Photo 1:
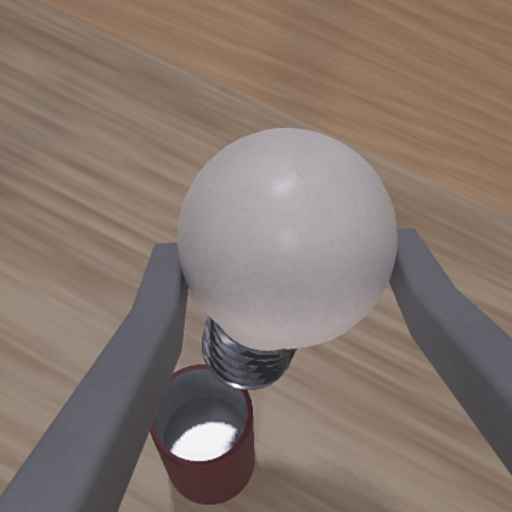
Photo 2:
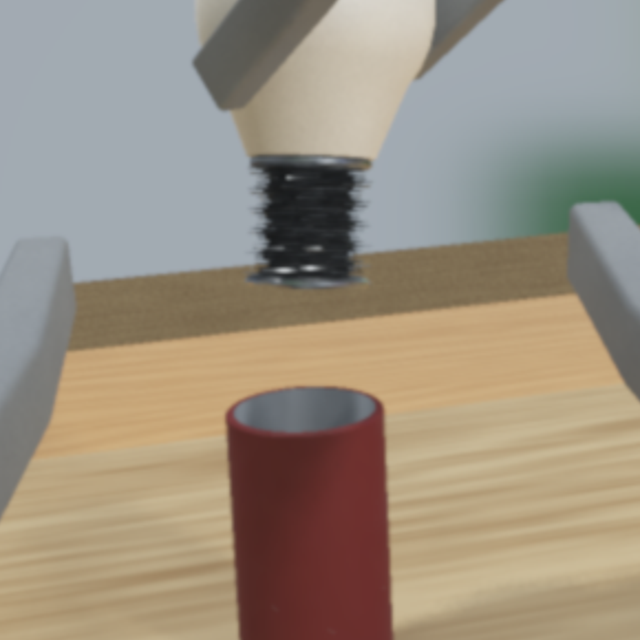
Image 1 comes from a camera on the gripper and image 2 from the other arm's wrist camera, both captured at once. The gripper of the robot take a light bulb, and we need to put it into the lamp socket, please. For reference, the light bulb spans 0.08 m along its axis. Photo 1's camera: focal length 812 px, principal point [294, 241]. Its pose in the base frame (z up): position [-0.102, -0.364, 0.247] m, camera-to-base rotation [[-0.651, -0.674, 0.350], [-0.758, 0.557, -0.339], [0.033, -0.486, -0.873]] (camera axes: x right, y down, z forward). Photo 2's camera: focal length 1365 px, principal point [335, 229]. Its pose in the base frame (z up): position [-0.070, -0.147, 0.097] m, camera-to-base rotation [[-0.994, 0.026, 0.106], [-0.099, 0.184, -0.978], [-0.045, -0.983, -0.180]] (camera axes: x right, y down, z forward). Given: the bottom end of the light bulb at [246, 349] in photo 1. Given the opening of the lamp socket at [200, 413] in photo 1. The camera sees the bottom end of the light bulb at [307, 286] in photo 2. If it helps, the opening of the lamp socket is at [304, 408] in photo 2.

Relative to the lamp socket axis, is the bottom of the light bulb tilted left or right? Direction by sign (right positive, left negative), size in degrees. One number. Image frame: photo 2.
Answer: -5

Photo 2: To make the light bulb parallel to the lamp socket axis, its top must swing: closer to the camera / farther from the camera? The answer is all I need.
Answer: closer

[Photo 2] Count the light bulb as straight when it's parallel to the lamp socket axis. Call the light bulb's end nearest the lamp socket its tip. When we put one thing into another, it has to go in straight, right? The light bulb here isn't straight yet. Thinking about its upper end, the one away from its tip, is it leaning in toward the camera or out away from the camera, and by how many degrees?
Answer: Out away from the camera, 11 degrees.

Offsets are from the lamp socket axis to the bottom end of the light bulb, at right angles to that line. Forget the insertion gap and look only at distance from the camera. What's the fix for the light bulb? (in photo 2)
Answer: Move it toward the camera.

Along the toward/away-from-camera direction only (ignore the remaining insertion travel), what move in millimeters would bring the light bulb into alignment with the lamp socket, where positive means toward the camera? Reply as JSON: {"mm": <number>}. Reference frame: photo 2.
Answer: {"mm": 18.0}
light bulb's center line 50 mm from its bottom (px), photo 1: [282, 252]
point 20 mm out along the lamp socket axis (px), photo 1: [195, 391]
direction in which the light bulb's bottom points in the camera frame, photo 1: [-0.21, 0.55, 0.81]
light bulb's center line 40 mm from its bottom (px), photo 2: [312, 88]
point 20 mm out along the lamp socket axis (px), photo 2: [299, 307]
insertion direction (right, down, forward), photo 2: [0.04, 0.98, 0.18]
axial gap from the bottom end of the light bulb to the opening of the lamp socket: 19.8 mm
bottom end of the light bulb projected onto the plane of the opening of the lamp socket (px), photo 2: [311, 381]
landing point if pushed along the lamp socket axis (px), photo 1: [247, 373]
